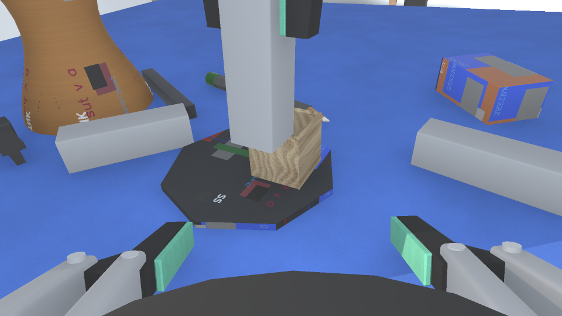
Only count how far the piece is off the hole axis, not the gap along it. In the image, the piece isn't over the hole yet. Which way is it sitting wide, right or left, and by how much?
Left, 10.3 mm
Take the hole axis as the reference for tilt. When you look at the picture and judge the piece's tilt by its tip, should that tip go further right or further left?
The tip should go further right.
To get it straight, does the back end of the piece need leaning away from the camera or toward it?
Toward the camera
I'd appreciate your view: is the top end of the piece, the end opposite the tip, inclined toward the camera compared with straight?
No
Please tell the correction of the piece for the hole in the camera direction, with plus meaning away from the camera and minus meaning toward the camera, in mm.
+18.1 mm
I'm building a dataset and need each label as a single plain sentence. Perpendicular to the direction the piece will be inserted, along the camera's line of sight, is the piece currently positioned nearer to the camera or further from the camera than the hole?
It is positioned nearer to the camera.
